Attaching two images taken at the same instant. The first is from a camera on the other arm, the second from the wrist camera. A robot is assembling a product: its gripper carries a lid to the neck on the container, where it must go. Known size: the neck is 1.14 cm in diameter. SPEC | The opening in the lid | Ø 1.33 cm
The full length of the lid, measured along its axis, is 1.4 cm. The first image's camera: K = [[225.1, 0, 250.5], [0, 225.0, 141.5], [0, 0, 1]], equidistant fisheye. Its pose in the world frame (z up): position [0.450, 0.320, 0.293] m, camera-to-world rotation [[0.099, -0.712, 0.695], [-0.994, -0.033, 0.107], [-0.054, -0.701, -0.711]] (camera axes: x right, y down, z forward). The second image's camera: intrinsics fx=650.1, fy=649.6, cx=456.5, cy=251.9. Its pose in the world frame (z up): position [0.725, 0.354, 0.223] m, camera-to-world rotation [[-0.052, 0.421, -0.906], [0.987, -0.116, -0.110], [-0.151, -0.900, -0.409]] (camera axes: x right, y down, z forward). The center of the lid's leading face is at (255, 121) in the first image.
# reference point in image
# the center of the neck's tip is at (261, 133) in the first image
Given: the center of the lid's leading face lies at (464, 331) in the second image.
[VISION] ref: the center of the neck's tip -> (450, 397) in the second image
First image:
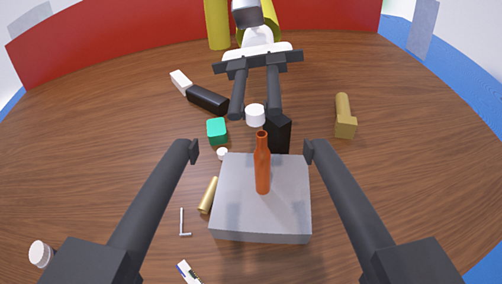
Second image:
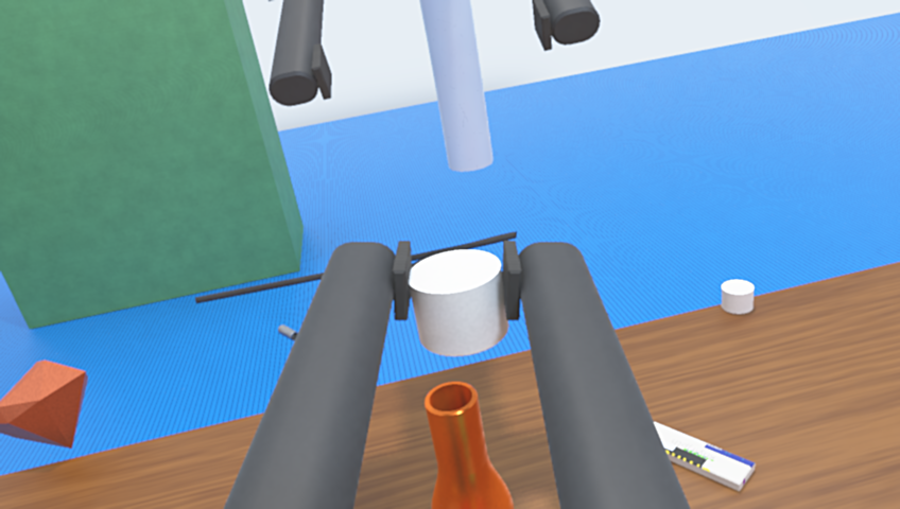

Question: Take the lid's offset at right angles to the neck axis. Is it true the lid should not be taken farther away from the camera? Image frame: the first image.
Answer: Yes

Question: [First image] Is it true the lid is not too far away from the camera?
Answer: No

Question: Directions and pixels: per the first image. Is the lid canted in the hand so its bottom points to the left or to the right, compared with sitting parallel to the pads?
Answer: left

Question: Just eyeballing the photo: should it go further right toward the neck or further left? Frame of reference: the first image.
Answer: It should go further right.

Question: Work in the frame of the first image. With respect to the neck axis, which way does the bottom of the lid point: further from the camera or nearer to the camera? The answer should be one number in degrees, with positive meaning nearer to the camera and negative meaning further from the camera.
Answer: 0

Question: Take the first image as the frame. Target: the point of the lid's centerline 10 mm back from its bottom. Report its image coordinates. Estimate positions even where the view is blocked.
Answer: (255, 112)

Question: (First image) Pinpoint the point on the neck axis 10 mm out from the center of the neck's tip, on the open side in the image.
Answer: (261, 126)

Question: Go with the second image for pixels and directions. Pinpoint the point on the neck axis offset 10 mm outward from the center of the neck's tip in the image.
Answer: (443, 358)

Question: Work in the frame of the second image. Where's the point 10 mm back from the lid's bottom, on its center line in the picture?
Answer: (456, 288)

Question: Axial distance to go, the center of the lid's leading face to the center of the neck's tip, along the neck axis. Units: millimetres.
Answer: 16 mm

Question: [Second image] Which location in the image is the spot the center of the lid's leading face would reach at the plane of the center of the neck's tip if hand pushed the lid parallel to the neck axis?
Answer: (475, 396)

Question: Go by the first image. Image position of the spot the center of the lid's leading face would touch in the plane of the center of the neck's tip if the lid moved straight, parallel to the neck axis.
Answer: (256, 133)
